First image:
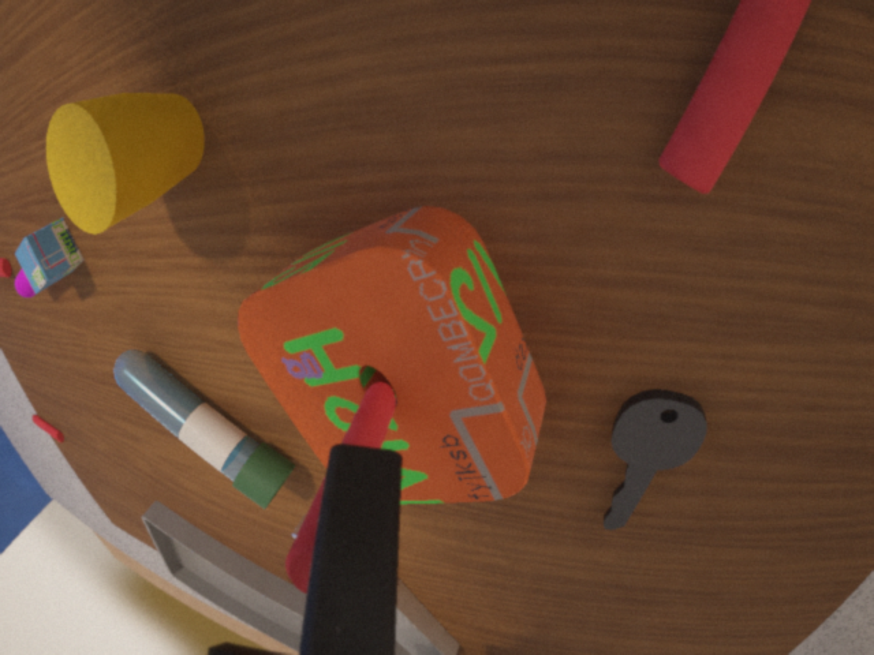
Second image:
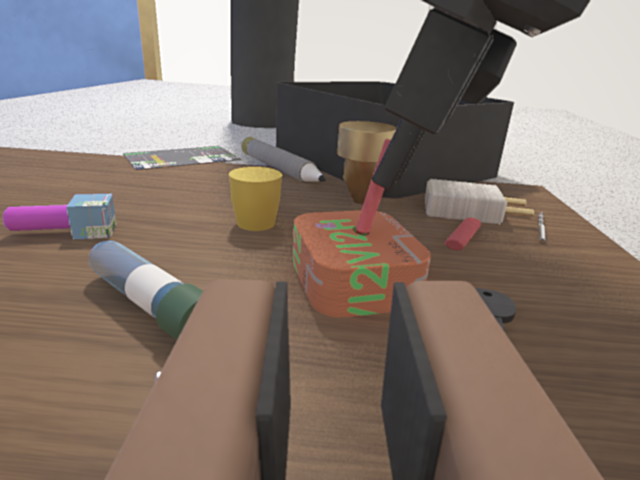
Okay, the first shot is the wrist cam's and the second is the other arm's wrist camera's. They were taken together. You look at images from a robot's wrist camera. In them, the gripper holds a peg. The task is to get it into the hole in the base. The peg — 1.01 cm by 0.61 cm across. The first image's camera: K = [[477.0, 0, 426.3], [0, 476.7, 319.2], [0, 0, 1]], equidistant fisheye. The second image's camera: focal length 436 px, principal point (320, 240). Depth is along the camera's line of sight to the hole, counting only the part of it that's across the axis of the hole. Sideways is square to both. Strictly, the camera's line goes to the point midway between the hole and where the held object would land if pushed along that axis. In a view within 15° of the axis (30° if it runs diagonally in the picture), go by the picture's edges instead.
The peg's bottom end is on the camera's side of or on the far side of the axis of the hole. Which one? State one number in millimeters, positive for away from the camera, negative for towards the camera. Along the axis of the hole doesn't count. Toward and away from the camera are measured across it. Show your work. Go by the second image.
The second image: tip at (362, 230), hole at (360, 230)
The first image: tip at (379, 403), hole at (377, 388)
Let g be the gap along the axis, d the offset away from the second image's camera, and s the offset to the right in the second image
s ≈ 0.7 mm
In the second image it looks 0.1 mm out along the axis: 0.92 g + 0.39 d = 0.1
In the first image it looks 2.1 mm out along the axis: 0.73 g - 0.58 d - 0.37 s = 2.1
Solving: g = 1.2 mm, d = -2.6 mm
=> -2.6
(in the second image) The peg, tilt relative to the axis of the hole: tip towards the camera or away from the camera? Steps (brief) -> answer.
If it were straight, the peg would be seen about 67° from end-on
It's seen about 77° from end-on
Its rear end leans 77 - 67 = 10° away from the camera, so its tip points towards the camera
=> Towards
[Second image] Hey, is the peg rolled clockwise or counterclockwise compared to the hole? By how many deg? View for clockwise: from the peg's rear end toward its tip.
Clockwise, 37°
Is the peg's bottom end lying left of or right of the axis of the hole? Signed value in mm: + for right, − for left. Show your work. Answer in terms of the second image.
Tip at (362, 230), hole at (360, 230)
Gap along the axis ≈ 1.2 mm
Pushed straight in, it lands at (362, 233)
Its miss has a component of 1.5 px right
Scale that way ≈ 2.27 px/mm
Offset = 1.5 / 2.27 = 0.7 mm
=> 0.7
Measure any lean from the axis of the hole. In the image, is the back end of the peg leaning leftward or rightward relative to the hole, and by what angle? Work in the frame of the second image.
Rightward, 12°
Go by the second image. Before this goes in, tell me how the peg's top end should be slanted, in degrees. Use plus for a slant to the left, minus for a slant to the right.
+12°
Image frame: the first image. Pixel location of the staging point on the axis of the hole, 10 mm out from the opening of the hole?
(353, 424)
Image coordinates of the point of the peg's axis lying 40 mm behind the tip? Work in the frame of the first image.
(308, 572)
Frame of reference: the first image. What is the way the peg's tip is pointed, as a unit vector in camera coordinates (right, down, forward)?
[0.13, -0.36, 0.92]
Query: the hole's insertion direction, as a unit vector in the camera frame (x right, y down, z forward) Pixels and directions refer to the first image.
[0.33, -0.50, 0.80]
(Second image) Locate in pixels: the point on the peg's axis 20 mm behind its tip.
(376, 187)
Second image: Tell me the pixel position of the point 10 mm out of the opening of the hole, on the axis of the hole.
(363, 209)
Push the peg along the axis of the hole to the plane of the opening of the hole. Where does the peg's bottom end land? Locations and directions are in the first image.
(381, 399)
